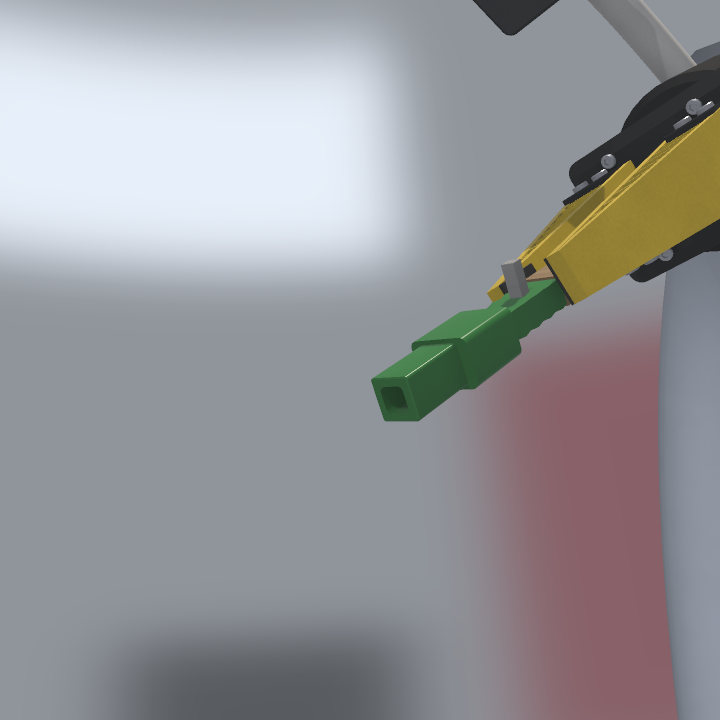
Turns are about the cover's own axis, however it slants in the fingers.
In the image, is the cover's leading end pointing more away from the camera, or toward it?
toward
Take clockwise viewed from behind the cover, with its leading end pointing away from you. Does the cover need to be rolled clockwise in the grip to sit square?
yes
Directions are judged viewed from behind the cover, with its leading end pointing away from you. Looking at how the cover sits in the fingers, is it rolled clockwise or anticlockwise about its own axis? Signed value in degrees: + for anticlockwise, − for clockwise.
+19
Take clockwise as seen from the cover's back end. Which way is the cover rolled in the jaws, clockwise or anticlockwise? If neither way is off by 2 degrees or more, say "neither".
anticlockwise
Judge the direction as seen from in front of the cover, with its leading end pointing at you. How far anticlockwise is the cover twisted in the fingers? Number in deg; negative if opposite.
-19
